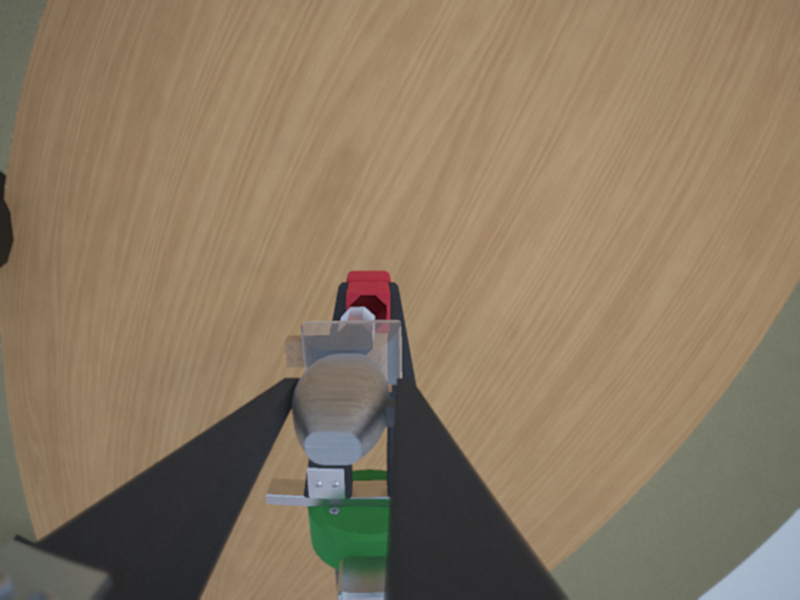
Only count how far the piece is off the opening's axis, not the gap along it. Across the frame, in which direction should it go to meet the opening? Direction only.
right
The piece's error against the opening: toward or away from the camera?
Away
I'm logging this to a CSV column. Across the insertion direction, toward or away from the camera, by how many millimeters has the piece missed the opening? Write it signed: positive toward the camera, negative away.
-3.3
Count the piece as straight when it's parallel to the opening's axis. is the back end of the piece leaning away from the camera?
yes
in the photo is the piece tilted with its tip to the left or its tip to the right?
right
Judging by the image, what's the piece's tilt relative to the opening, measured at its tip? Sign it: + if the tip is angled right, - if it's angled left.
2.5°
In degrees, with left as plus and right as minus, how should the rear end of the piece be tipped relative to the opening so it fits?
-2.5°
